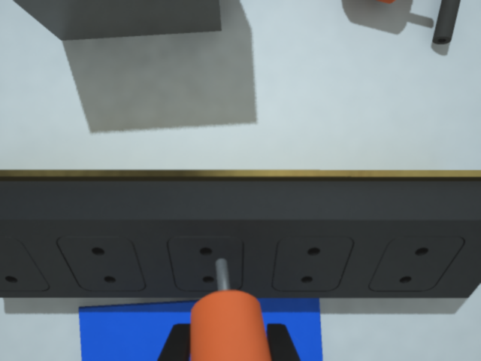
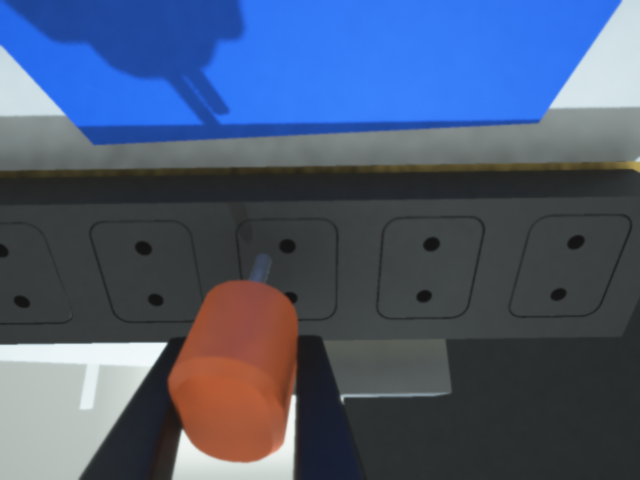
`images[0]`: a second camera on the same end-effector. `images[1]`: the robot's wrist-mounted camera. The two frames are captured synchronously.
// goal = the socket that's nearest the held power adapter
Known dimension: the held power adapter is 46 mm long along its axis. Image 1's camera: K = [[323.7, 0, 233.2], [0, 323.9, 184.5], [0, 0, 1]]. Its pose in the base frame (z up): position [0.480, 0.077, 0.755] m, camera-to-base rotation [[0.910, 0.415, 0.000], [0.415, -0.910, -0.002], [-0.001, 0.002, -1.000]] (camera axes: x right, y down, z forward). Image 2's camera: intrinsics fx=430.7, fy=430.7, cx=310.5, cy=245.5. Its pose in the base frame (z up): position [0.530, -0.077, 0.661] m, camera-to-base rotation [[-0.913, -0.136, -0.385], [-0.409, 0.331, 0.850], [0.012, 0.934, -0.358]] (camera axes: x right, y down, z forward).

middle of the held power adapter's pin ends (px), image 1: (221, 277)
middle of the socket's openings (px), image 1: (207, 266)
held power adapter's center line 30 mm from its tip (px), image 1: (229, 351)
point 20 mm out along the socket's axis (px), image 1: (203, 311)
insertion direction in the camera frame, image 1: [0.00, -0.64, 0.77]
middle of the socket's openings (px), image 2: (288, 273)
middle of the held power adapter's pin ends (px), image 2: (266, 284)
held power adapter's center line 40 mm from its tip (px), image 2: (232, 400)
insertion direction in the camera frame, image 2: [0.00, -0.49, 0.87]
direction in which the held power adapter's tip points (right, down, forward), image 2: [0.10, -0.56, 0.82]
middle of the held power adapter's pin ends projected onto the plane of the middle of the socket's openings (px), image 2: (268, 274)
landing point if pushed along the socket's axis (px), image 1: (222, 265)
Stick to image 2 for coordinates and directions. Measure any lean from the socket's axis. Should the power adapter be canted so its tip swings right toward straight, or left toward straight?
Left
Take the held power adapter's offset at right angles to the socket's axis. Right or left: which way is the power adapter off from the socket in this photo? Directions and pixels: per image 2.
It's off to the left.
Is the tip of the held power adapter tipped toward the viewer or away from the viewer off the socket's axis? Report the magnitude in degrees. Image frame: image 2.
toward, 6°
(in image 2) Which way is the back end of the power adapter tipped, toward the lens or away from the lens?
Away from the lens
